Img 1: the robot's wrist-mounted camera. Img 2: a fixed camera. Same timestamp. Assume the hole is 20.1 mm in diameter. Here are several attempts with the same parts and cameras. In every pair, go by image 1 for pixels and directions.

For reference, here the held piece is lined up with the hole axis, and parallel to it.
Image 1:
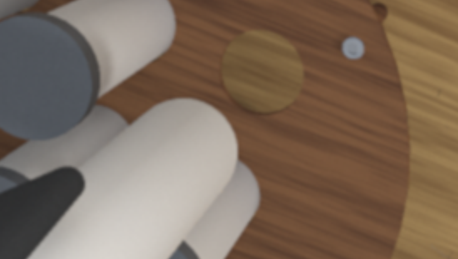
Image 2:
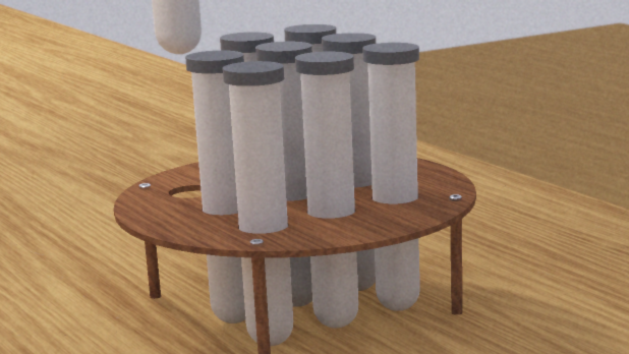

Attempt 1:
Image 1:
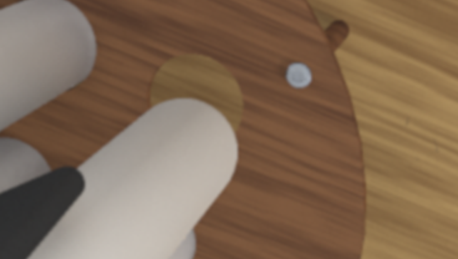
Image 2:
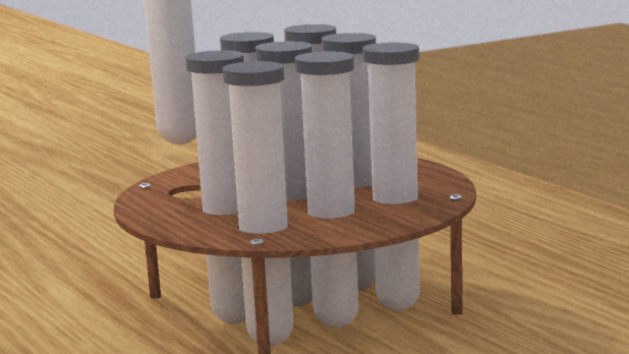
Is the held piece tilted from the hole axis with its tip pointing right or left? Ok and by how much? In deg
0.7 degrees left
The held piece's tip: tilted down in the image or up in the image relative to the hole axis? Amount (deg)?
0.0 degrees
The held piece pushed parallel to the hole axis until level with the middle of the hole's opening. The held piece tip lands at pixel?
(222, 113)
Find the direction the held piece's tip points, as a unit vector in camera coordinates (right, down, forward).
[0.11, -0.33, 0.94]
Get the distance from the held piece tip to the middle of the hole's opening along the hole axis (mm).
20.1
